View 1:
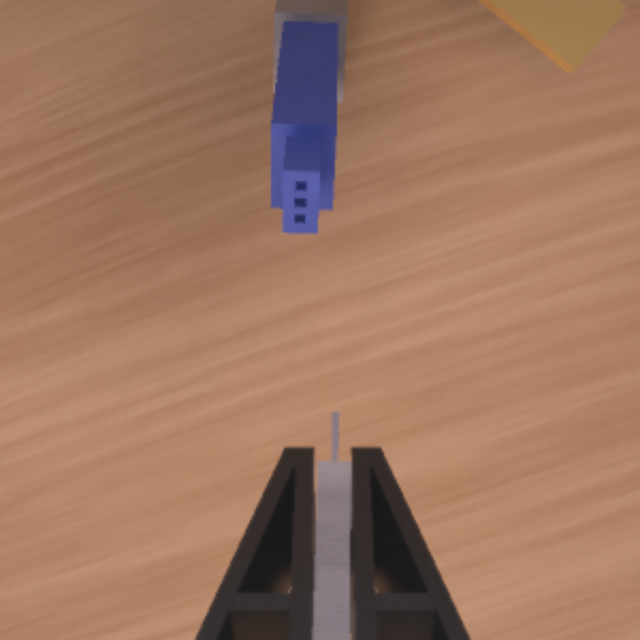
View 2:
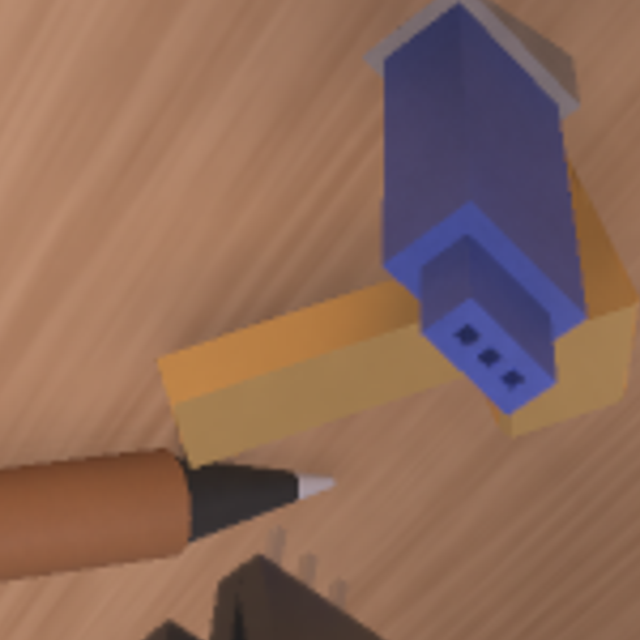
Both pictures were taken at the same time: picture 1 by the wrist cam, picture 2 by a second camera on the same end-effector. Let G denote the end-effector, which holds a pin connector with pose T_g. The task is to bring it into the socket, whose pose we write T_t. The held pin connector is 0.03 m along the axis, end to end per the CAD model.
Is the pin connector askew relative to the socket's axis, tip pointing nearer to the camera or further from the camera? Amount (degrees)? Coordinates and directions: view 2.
4° further

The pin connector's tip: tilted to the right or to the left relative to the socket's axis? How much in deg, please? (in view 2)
3° right

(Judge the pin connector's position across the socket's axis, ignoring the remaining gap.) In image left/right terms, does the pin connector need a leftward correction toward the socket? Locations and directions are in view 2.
No

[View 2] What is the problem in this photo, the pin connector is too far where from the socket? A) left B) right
A

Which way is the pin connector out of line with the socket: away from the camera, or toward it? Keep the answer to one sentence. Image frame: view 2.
It is out of line toward the camera.

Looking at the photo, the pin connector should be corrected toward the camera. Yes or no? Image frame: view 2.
No

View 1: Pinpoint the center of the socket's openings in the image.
(300,203)

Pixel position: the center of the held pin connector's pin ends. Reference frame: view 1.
(335,427)

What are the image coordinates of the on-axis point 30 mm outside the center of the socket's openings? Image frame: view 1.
(292,360)

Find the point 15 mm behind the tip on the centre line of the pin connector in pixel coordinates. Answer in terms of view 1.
(333,537)

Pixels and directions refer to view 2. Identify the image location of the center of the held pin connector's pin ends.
(308,557)

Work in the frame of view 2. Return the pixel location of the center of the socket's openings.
(489,358)

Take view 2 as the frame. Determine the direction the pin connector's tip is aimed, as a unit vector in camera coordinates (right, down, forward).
[0.10, -0.67, 0.74]

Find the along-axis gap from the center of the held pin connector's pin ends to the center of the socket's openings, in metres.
0.028

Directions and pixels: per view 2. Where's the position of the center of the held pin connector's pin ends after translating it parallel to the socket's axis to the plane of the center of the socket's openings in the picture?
(324,292)

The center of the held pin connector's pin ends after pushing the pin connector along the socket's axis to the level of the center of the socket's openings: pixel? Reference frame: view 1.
(336,276)
